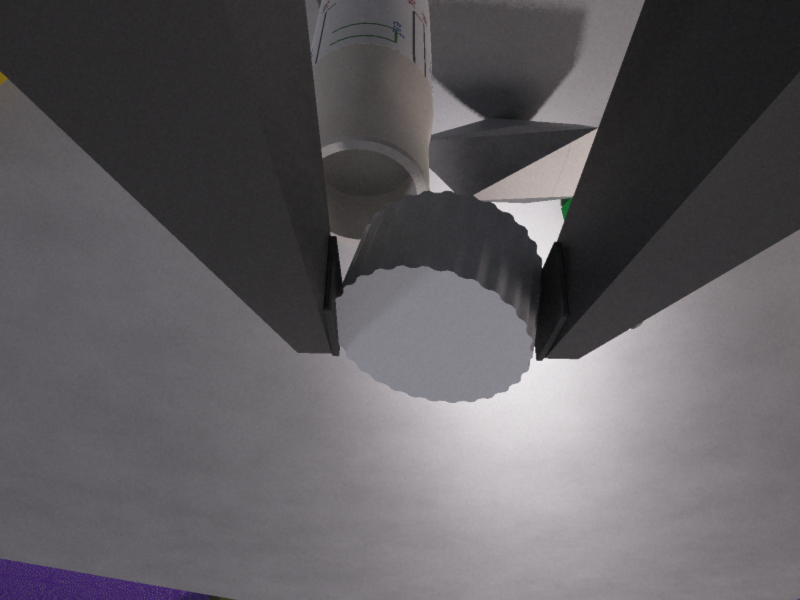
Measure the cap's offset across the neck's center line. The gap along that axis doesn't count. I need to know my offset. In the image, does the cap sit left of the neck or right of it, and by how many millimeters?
Right of it, 19 mm
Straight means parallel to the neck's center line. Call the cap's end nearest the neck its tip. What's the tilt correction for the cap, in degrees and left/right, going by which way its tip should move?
13° left
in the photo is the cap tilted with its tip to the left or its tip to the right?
right
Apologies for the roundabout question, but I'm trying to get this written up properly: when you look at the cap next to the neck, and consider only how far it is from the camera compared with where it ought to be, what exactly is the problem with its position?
It's too far from the camera
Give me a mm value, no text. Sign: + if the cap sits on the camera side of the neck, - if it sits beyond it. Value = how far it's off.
-2
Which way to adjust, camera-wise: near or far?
Near.
